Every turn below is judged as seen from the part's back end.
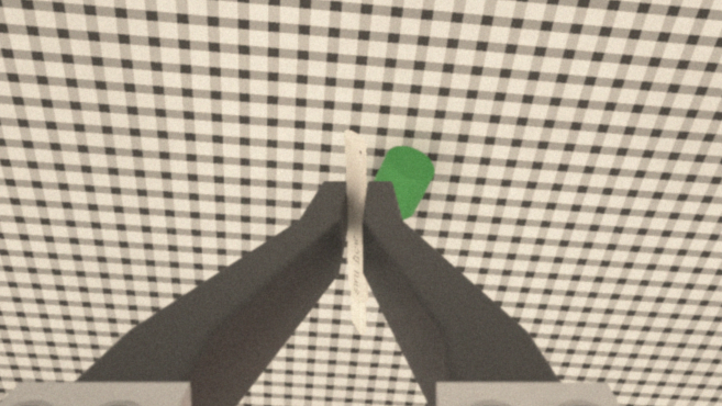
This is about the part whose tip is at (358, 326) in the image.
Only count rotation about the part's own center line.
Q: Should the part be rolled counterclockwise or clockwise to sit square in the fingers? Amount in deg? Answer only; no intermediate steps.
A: clockwise, 26°
